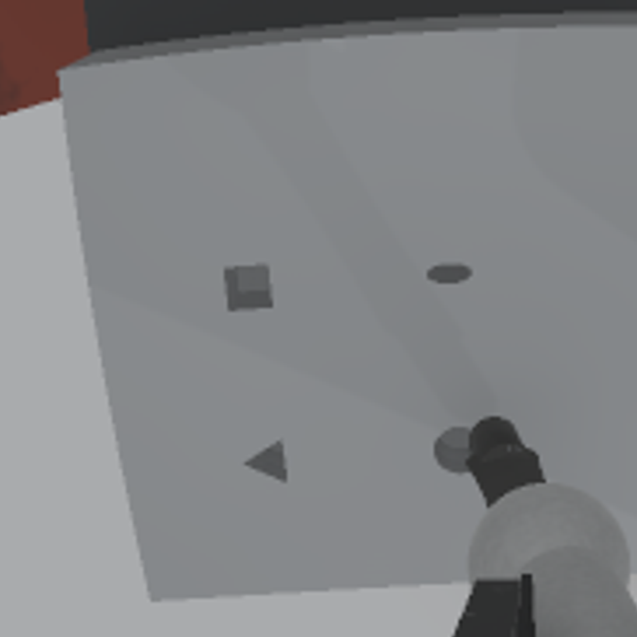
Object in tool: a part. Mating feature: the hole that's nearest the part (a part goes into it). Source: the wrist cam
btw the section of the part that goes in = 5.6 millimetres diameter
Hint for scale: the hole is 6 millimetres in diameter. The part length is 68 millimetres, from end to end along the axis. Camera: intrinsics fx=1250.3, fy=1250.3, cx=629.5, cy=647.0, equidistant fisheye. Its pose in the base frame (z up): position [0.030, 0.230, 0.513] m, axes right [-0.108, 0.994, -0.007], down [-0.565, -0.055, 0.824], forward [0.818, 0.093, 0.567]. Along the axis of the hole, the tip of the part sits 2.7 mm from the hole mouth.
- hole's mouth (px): (459, 450)
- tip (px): (493, 439)
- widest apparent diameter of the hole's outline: 52 px
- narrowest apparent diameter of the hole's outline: 46 px
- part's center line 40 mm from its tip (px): (561, 593)
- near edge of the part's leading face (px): (492, 415)
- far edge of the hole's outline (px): (459, 473)
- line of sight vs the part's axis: 20.3°
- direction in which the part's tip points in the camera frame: [-0.24, -0.47, 0.85]
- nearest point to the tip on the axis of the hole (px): (459, 460)
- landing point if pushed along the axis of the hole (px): (492, 429)
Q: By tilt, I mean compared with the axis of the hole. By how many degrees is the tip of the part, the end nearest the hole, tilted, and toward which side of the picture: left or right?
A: 7.4° to the left
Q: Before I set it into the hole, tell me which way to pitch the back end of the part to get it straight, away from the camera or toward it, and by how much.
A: Away from the camera by 6.2°
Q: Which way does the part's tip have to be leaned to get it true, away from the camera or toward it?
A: Toward
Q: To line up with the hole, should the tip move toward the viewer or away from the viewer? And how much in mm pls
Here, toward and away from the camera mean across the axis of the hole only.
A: away, 2.6 mm
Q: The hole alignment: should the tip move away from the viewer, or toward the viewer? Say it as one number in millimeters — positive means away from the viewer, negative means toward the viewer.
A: 2.6
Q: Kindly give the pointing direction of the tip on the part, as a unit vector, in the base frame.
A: [0.99, -0.13, 0.10]
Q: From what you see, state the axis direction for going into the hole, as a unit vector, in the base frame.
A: [1.00, 0.00, 0.00]
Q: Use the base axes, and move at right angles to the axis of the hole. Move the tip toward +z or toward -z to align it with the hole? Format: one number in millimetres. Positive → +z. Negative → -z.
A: 2.4
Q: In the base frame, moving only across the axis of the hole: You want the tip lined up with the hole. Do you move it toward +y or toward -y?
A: -y
